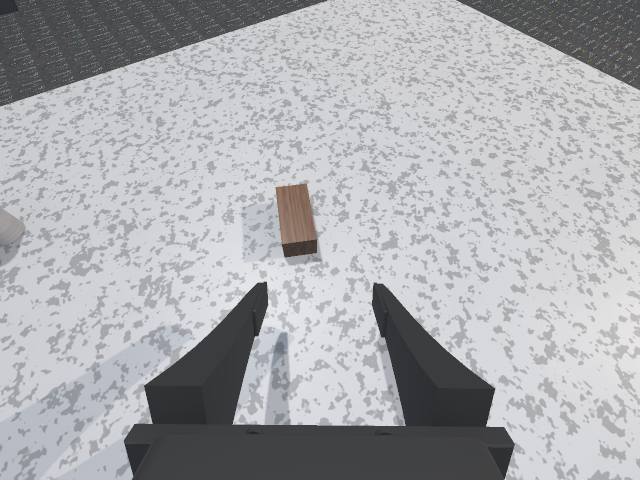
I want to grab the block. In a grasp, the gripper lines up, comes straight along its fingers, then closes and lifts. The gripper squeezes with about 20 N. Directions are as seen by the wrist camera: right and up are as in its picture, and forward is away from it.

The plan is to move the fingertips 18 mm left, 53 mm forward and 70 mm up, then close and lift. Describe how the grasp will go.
The fingers miss it, and close on air.

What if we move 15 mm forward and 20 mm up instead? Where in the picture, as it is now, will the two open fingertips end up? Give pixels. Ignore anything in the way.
[272, 256] and [368, 256]

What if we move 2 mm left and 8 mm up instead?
[264, 278] and [368, 278]
